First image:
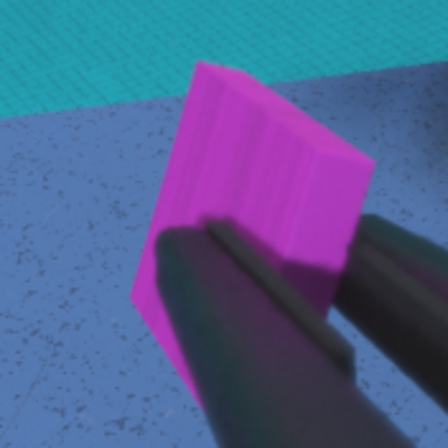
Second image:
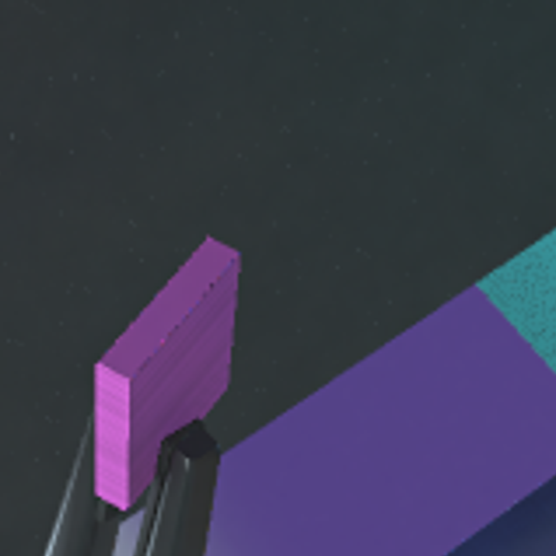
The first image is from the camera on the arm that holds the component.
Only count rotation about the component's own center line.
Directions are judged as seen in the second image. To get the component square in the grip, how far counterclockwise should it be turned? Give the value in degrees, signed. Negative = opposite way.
-17
